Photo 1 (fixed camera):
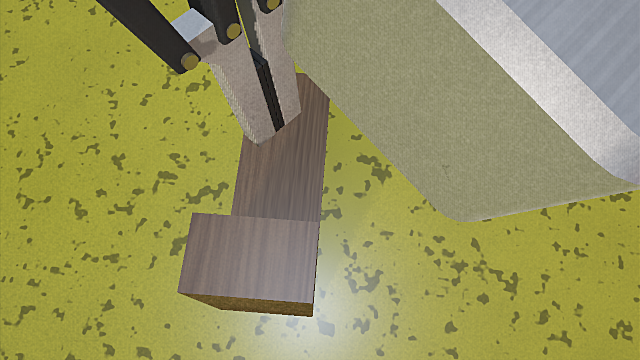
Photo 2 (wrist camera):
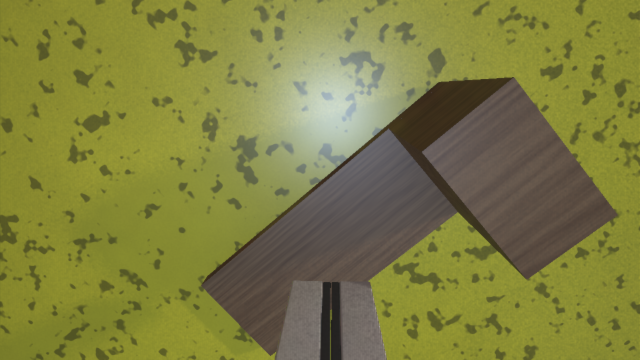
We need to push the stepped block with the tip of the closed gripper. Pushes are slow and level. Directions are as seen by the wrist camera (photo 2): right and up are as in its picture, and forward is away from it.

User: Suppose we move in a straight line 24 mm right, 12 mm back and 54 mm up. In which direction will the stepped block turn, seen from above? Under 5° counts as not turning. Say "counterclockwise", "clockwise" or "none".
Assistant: clockwise

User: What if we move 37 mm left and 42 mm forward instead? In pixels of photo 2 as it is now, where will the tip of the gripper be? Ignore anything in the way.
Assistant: (238, 266)

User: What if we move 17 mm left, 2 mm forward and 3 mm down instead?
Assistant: (277, 303)

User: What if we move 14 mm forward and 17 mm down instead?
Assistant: (329, 331)

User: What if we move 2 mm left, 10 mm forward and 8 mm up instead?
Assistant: (325, 263)

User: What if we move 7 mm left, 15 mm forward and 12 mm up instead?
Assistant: (310, 246)

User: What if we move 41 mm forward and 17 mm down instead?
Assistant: (328, 309)

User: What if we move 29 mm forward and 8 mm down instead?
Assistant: (329, 293)
